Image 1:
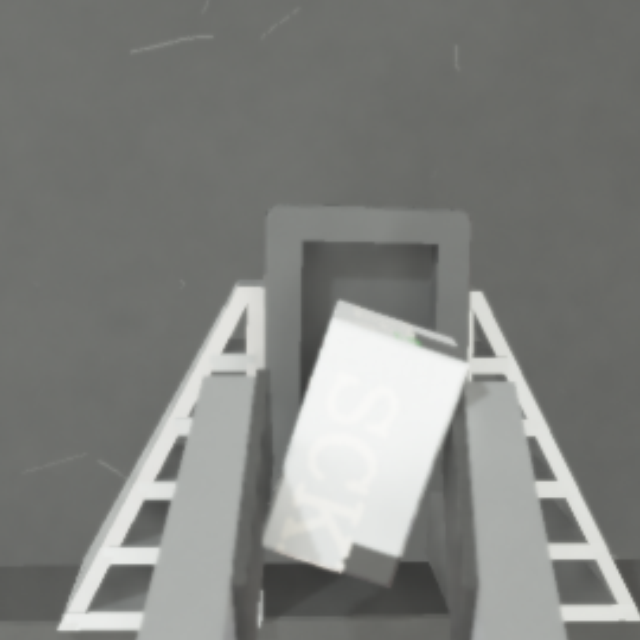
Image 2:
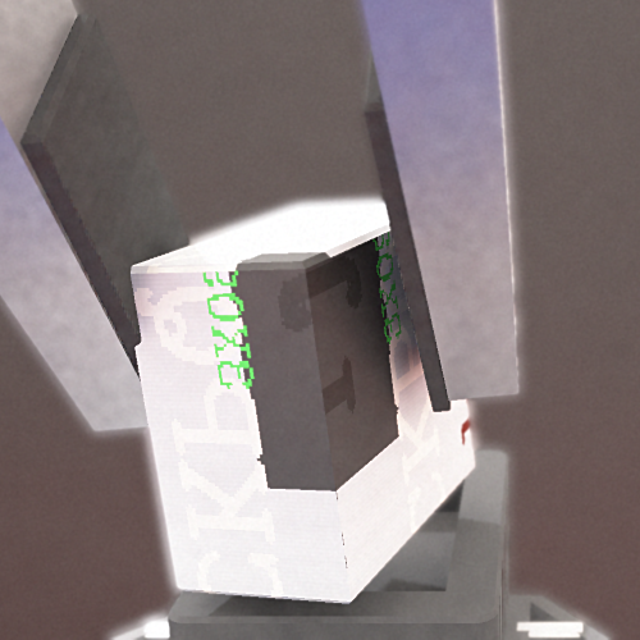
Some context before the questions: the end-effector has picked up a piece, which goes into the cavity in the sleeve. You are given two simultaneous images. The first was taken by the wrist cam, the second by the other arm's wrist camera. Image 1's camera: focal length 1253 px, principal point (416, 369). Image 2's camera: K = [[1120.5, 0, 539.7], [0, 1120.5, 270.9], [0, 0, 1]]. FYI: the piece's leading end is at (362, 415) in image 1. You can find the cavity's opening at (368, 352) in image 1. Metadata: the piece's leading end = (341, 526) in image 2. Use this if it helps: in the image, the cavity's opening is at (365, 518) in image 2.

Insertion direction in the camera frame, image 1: [-0.13, -0.13, 0.98]
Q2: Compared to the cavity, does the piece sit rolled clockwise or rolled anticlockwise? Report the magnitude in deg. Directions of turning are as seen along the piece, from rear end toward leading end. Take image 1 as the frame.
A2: Clockwise, 18°
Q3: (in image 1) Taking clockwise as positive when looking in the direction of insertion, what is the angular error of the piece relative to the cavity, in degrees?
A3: 18°
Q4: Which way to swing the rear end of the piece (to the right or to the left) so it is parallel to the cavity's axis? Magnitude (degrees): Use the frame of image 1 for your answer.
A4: Right, 5°
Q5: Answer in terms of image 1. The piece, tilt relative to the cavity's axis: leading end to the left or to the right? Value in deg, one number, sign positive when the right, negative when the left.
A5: 5
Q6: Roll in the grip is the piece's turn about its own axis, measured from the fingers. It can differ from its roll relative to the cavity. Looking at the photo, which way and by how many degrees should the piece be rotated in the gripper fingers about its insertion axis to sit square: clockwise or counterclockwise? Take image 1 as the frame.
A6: counterclockwise, 18°
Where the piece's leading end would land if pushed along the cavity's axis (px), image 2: (342, 556)
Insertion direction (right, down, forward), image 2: [0.00, 0.98, 0.21]
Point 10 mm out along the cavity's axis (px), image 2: (361, 422)
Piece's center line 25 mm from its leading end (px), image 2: (304, 258)
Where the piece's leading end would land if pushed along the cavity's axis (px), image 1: (360, 411)
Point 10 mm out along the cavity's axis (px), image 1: (375, 361)
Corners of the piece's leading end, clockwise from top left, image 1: (340, 304), (447, 340), (383, 523), (278, 488)
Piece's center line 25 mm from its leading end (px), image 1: (362, 452)
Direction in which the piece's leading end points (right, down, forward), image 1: [-0.04, -0.13, 0.99]
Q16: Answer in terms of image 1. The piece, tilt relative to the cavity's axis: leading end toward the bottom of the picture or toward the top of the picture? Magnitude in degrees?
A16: 0°
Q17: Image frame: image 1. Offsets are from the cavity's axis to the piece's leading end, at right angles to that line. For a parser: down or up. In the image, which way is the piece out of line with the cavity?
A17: down
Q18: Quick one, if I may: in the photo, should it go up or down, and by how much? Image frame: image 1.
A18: Up, 8.1 mm
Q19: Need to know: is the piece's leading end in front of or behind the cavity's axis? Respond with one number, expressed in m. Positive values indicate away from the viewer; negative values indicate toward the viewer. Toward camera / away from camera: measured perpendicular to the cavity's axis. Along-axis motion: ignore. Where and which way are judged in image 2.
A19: -0.0079
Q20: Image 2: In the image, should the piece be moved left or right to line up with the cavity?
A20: Right
